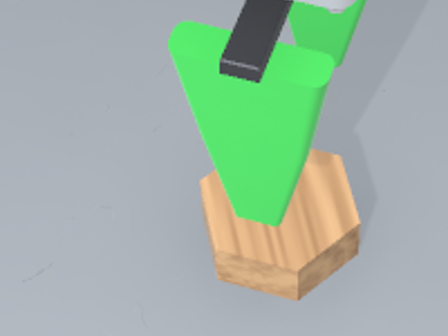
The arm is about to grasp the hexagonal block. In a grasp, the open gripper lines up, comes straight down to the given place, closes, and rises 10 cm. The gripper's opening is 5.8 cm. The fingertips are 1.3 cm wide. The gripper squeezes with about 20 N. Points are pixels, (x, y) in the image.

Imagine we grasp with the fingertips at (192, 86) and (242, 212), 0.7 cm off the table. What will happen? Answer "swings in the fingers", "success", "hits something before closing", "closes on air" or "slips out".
hits something before closing
